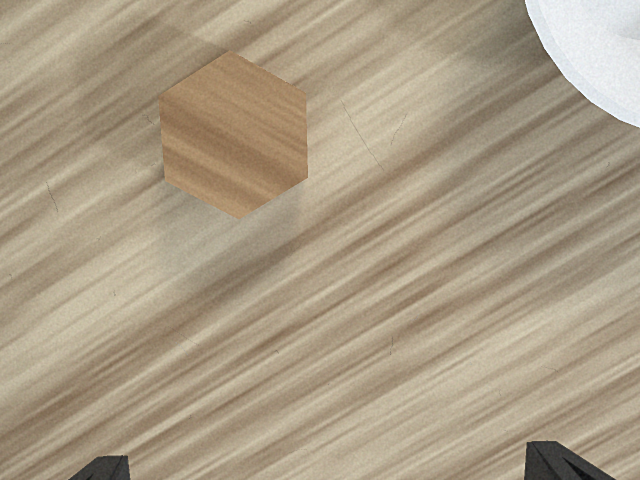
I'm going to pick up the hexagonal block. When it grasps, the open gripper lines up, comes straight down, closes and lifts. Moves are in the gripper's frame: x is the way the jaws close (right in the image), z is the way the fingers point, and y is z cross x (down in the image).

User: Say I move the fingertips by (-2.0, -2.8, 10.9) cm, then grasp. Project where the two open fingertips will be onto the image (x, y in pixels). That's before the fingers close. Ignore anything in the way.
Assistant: (152, 213) and (360, 208)

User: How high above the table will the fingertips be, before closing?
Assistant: 1.5 cm

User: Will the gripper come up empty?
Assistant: Yes.

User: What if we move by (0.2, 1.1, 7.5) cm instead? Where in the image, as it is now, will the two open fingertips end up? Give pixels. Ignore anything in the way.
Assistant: (209, 360) and (443, 353)
